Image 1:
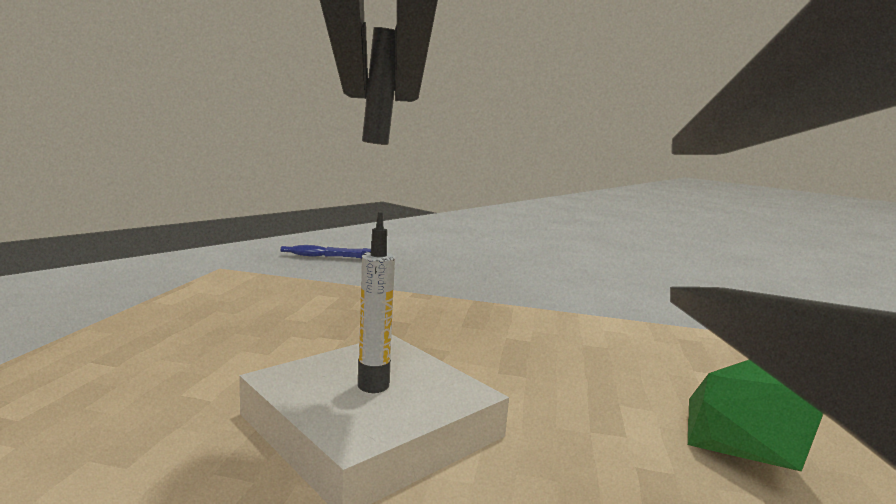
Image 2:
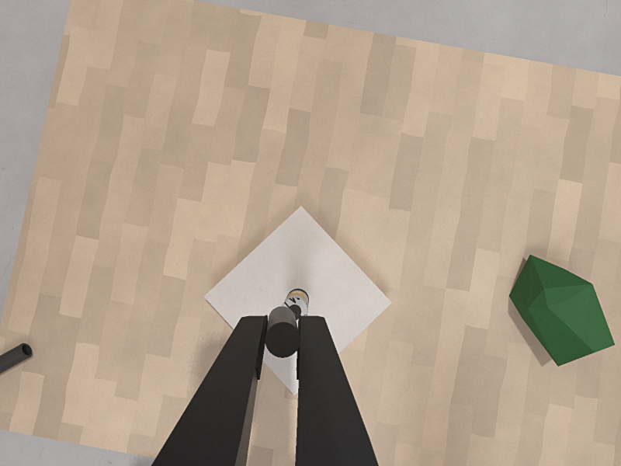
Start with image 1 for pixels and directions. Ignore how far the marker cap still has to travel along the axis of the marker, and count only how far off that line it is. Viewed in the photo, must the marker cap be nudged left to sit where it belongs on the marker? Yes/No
No

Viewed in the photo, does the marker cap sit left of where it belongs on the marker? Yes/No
Yes

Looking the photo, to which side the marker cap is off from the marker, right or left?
Left

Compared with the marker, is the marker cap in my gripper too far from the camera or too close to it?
It's too far from the camera.

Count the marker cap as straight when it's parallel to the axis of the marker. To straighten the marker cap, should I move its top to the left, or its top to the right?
Top to the left
